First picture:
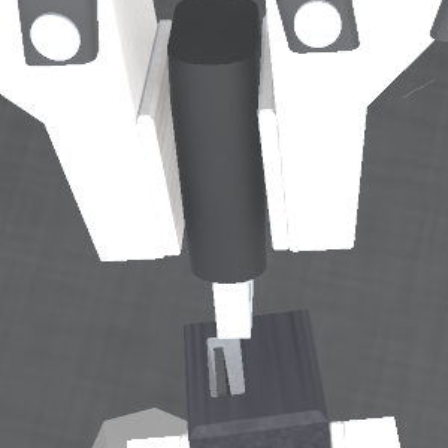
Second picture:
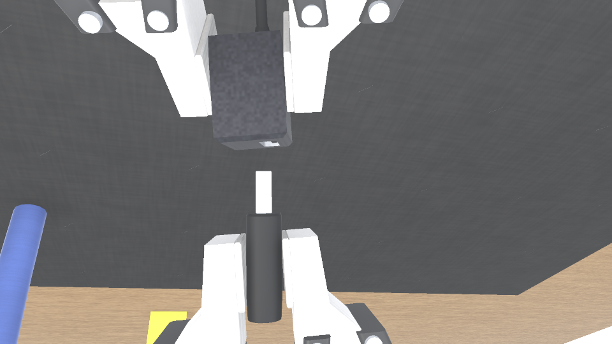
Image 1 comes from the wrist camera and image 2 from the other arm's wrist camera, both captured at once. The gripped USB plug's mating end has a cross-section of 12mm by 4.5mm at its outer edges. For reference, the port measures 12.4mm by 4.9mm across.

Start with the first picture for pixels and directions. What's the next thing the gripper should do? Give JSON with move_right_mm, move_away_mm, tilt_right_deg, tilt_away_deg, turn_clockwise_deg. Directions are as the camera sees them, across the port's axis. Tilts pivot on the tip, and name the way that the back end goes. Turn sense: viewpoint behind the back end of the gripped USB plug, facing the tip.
{"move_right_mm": -2.7, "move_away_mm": -2.3, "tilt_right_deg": -3, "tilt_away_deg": 0, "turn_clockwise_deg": -6}
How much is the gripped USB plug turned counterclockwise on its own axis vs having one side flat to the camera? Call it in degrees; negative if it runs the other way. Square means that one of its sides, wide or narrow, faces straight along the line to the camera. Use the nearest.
-5
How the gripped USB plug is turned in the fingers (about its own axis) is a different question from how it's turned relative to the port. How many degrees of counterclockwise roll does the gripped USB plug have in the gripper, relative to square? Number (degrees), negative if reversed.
0
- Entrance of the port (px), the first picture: (225, 364)
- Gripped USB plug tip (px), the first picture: (236, 311)
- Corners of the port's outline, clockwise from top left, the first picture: (206, 338), (239, 334), (245, 393), (210, 397)
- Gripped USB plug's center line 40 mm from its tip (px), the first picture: (215, 39)
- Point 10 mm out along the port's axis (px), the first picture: (216, 312)
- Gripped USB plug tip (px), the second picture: (263, 171)
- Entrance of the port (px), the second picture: (270, 143)
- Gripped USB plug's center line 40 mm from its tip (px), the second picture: (264, 308)
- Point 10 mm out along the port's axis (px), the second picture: (272, 178)
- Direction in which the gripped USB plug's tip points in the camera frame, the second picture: [-0.01, -1.00, 0.04]
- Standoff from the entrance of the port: 7.8 mm
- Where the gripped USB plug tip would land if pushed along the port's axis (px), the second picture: (262, 145)
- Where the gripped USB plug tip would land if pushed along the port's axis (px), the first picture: (242, 351)
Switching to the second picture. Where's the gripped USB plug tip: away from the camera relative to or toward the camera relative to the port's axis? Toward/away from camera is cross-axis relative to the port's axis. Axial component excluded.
Away
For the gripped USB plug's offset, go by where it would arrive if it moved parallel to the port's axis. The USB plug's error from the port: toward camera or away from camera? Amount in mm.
Away from camera, 2.7 mm.
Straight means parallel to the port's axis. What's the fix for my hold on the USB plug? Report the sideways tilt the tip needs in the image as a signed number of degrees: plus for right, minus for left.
-3°
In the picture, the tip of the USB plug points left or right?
right
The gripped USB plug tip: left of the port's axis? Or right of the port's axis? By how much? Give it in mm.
Left, 2.3 mm
